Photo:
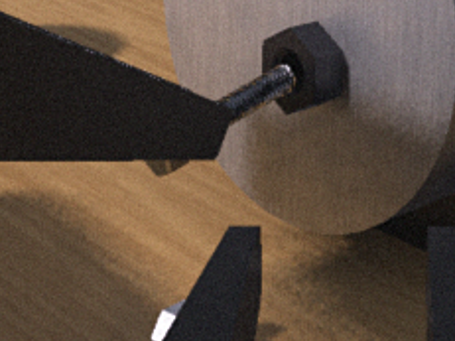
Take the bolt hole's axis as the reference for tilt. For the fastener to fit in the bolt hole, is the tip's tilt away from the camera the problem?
No
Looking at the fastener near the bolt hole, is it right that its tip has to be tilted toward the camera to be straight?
No
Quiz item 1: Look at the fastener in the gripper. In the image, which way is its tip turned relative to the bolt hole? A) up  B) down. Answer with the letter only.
A
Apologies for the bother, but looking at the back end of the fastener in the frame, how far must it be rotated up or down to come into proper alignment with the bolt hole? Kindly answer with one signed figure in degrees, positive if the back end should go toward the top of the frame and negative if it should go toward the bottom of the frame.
+13°
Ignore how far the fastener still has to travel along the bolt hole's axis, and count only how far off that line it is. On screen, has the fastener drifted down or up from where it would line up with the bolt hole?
Down
